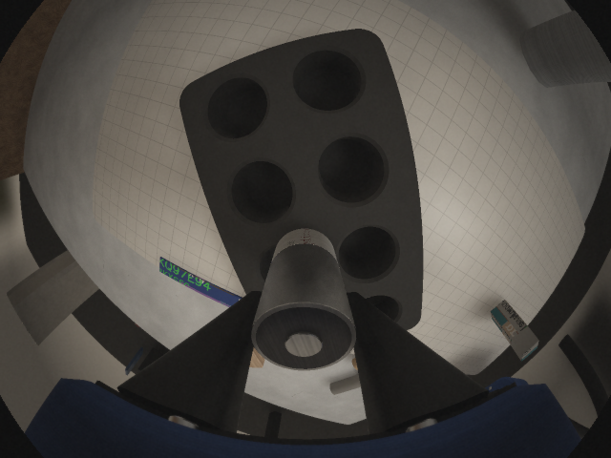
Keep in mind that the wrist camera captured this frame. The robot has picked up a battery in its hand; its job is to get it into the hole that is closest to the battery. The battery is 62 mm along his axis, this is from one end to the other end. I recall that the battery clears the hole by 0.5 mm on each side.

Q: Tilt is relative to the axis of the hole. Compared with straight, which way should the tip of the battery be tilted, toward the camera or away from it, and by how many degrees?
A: Toward the camera, 3°
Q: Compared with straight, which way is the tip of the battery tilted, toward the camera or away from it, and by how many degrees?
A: Away from the camera, 3°
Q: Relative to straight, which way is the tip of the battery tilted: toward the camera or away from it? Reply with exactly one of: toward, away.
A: away
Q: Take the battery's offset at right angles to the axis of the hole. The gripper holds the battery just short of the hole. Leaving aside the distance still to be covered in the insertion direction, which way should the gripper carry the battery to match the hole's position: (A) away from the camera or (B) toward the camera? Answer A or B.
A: A
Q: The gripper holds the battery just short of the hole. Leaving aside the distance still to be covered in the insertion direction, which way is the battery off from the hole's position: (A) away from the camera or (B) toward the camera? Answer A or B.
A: B
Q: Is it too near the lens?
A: Yes
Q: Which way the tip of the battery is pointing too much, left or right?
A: It points too much to the left.
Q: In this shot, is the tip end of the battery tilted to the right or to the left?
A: It's tilted to the left.
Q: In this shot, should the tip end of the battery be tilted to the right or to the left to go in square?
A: It should be tilted to the right.
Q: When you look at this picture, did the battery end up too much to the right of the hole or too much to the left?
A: right
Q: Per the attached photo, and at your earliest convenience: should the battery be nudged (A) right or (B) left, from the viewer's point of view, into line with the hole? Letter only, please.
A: B
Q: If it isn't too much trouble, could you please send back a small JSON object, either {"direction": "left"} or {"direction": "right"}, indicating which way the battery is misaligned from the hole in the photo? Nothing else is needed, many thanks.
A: {"direction": "right"}
